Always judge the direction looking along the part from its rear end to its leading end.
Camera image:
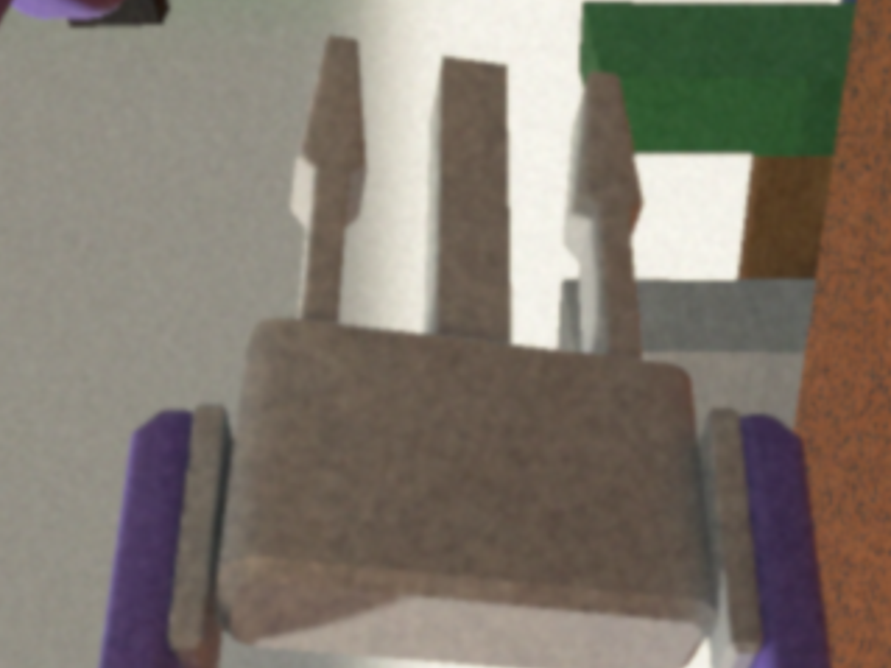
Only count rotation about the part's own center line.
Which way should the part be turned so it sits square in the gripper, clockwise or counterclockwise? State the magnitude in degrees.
counterclockwise, 10°
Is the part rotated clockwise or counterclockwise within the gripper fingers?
clockwise
